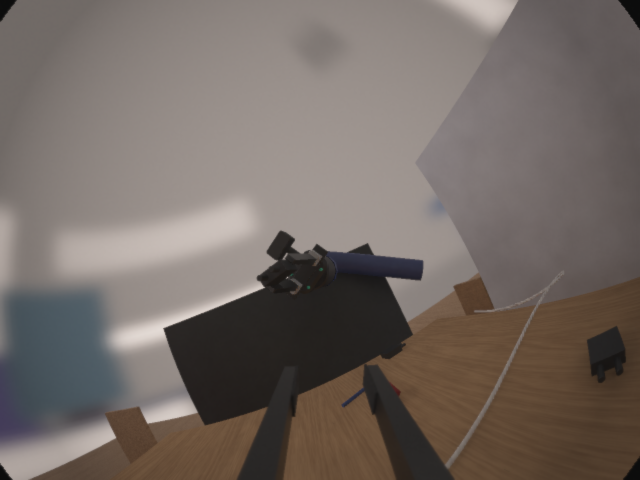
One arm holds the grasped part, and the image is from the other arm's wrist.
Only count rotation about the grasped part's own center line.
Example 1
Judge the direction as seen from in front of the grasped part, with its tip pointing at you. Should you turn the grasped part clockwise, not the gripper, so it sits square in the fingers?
no
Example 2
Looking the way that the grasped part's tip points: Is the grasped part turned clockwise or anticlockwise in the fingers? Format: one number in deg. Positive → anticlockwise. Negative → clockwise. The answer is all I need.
+19.4
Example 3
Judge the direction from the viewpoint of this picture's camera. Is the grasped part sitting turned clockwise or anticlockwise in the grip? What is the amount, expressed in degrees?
clockwise, 19.4 deg
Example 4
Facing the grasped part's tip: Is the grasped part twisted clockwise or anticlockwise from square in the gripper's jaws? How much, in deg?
clockwise, 19.4 deg
